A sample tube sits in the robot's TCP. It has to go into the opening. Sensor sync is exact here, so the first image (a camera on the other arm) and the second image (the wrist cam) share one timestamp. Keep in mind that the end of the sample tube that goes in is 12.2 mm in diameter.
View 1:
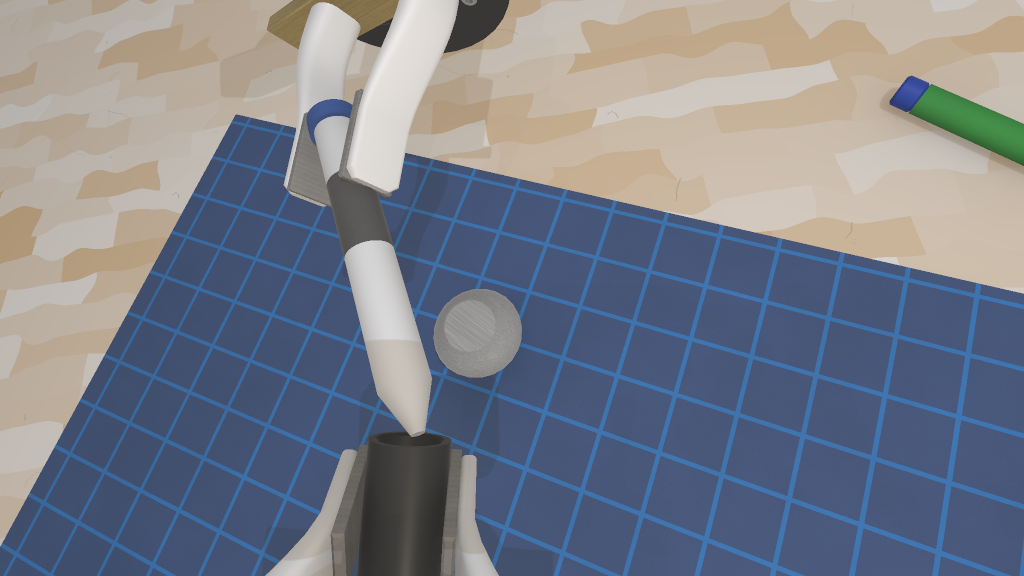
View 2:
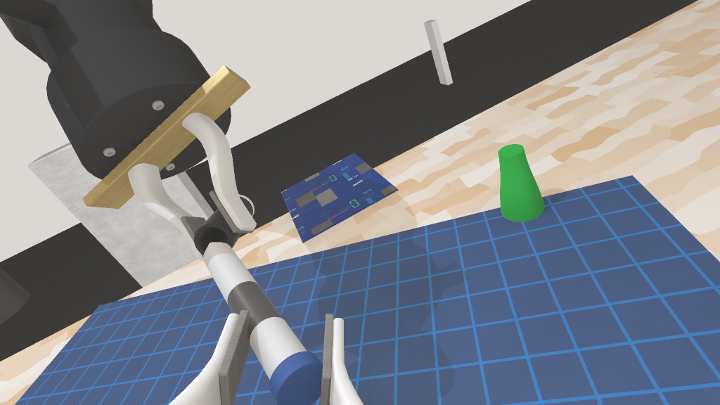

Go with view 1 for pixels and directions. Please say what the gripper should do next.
Tilt the sample tube's rear end 19° to the right and 25° nearer to the camera, pivoting on its tip. Move the sample tube 1 mm to the left and 1 mm nearer to the camera. Then guide it straight in.
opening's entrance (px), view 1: (410, 438)
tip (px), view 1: (417, 434)
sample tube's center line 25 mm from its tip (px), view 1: (390, 330)
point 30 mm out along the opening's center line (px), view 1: (421, 296)
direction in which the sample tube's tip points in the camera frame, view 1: [0.33, 0.84, -0.42]
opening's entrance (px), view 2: (213, 241)
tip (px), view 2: (211, 245)
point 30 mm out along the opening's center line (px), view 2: (188, 273)
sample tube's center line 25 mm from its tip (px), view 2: (227, 270)
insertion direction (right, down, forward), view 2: [-0.05, -0.30, 0.95]
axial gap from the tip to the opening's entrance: 1 mm
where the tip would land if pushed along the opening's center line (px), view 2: (212, 244)
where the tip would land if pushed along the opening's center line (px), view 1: (417, 438)
